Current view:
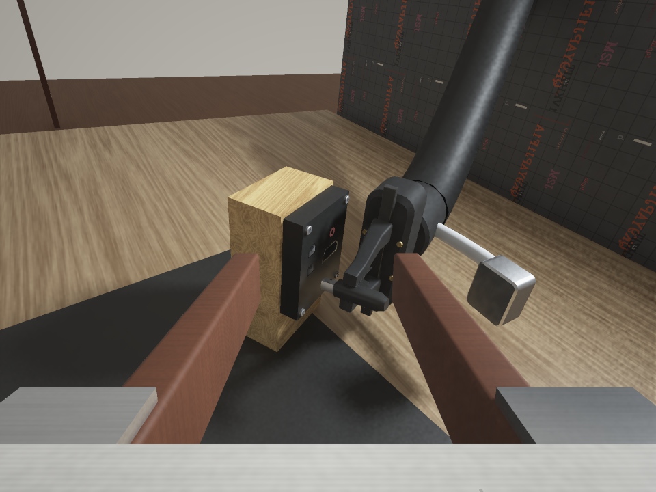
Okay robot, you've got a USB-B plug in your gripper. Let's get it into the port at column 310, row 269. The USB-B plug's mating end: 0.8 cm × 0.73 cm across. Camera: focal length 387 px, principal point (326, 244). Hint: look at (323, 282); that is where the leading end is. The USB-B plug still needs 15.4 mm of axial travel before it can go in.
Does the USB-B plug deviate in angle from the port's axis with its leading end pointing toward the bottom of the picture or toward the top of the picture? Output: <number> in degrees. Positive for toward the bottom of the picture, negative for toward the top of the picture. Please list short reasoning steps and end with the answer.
Leading end at (323, 282)
50 mm back along its center line: (384, 303)
If it were straight, that would be at (385, 309)
The difference has a component of 4.3 px toward the top of the picture
At about 1.46 px/mm, that's 4.3 / 1.46 = 2.9 mm
Its tail end leans asin(2.9 / 50) = 3° that way, so its leading end points toward the bottom of the picture
So: 3

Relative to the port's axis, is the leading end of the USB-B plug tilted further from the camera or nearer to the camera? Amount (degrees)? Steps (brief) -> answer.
If it were straight, the USB-B plug would be seen about 70° from end-on
It's seen about 61° from end-on
Its tail end leans 70 - 61 = 9° nearer to the camera, so its leading end points further from the camera
So: further, 9 deg
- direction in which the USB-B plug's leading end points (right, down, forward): [-0.83, -0.24, 0.51]
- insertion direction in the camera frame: [-0.87, -0.33, 0.36]
